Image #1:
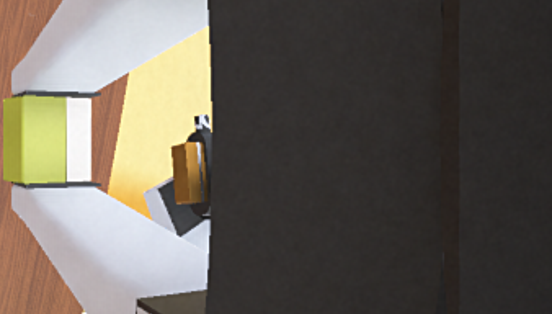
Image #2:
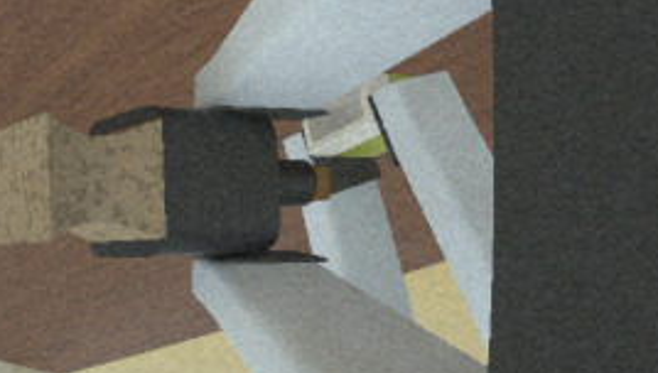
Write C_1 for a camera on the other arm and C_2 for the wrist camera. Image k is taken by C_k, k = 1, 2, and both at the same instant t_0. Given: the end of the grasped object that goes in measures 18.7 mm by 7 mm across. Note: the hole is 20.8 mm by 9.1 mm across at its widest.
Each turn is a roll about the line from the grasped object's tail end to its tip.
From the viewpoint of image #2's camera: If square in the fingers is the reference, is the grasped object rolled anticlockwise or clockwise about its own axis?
anticlockwise
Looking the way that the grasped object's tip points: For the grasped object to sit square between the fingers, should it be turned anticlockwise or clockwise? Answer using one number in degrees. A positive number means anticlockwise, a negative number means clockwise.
-5
